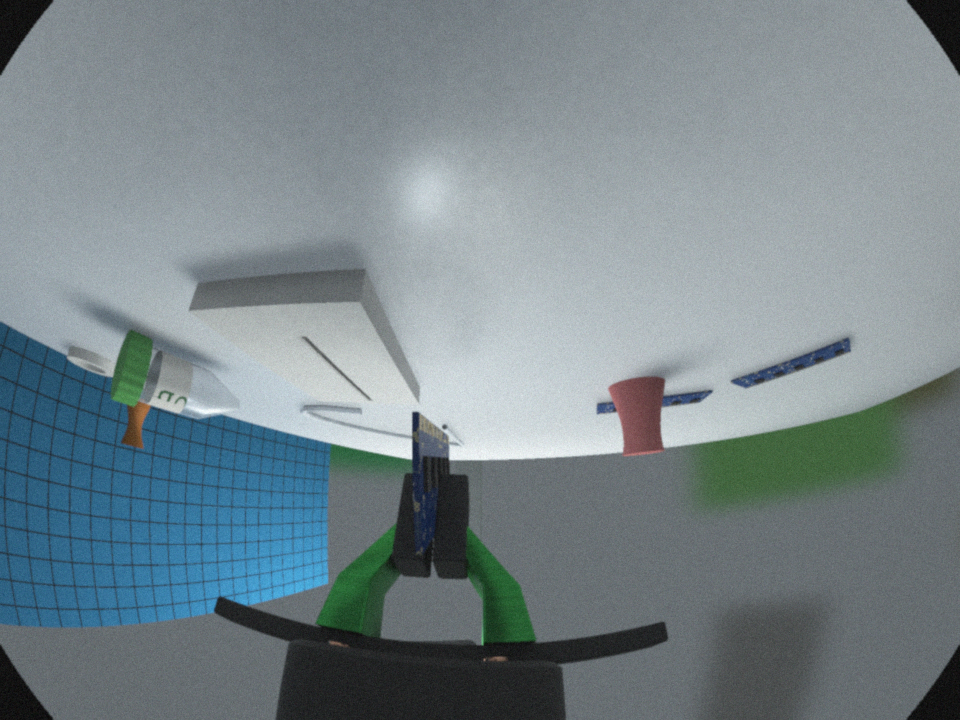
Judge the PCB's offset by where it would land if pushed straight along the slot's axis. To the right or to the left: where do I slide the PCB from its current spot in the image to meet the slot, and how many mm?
To the left, 34.9 mm

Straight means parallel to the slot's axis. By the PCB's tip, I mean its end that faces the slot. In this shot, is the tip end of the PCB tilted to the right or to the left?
It's tilted to the left.

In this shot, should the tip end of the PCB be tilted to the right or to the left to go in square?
It should be tilted to the right.

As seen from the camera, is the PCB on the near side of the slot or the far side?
near

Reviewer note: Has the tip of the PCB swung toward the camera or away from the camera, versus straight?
The tip has swung 3° toward the camera.

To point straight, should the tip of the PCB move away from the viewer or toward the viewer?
away
